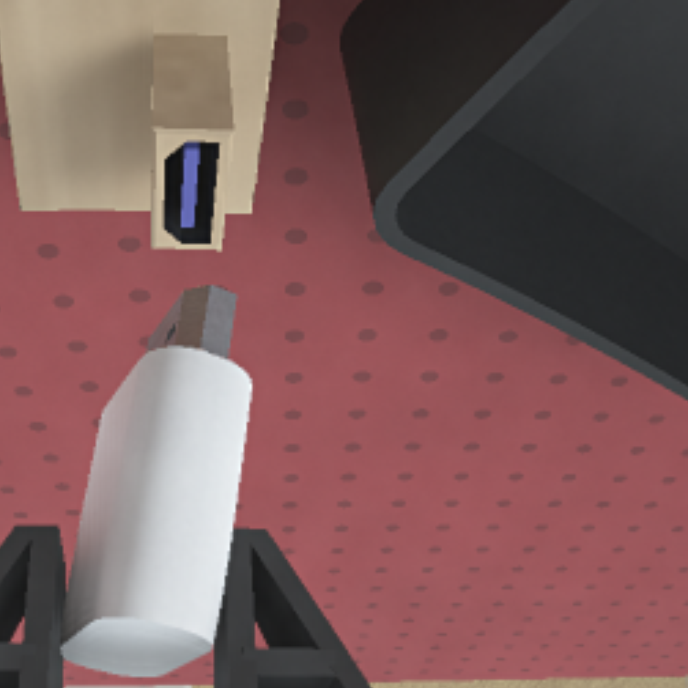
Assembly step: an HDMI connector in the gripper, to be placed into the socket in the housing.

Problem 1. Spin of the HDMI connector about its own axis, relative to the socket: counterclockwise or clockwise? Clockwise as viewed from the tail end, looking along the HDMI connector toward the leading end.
Clockwise
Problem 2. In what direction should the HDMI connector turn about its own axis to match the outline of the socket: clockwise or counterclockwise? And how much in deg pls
Counterclockwise, 20°
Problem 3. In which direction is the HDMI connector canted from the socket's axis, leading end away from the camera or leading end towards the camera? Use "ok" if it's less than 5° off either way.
ok
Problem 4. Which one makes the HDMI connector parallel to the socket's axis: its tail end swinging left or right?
Right
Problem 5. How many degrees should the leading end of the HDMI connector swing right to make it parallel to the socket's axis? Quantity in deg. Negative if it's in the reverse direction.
-8
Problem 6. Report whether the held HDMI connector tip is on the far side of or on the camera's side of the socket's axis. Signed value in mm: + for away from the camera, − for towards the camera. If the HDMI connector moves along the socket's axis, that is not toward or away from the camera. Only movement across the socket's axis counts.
6.8
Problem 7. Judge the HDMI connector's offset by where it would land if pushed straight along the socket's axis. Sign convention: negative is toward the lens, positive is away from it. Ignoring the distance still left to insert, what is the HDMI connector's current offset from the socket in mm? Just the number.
6.8
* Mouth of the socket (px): (189, 195)
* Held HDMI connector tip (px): (187, 320)
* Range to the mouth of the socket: 9.9 cm
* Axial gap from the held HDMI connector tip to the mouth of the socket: 11.1 mm
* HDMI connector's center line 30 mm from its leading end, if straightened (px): (188, 601)
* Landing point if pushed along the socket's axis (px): (186, 240)
